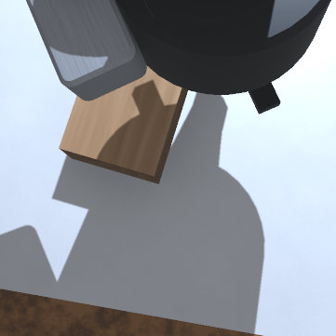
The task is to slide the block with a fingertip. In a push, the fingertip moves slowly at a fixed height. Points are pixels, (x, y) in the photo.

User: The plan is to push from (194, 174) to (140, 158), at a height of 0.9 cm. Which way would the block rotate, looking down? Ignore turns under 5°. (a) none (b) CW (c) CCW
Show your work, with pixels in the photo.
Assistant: In the photo, it goes mostly left.
The center of mass is at (128, 113).
The push's line passes below the center of mass.
Pushing left, below the center of mass, turns it clockwise.
Answer: b
